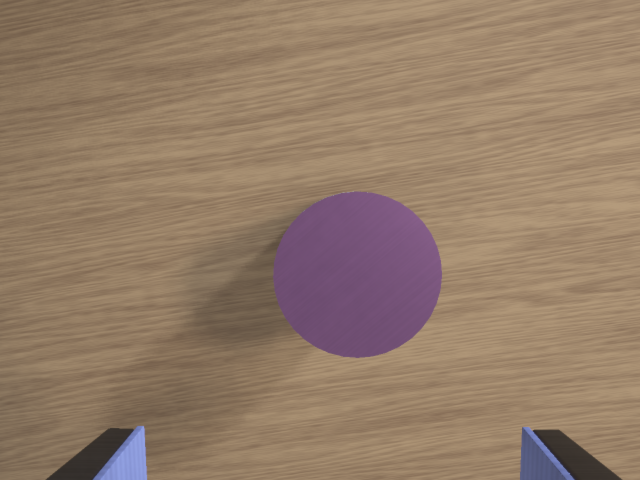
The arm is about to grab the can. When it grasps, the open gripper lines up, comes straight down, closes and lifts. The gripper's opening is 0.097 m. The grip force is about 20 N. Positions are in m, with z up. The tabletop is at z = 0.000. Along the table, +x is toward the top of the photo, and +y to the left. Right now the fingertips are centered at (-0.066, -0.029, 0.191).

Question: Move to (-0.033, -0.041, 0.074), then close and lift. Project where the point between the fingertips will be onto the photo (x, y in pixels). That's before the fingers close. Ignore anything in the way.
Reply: (354, 263)

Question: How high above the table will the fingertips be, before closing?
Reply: 0.074 m

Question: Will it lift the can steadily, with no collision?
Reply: Yes

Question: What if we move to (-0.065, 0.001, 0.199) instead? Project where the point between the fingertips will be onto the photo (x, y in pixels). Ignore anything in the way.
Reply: (209, 471)

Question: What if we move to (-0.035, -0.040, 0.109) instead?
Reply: (357, 279)

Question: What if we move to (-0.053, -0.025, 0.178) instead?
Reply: (320, 385)

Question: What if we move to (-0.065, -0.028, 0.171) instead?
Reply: (330, 414)

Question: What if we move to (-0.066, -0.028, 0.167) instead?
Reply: (327, 410)

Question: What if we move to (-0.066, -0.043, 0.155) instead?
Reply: (373, 392)
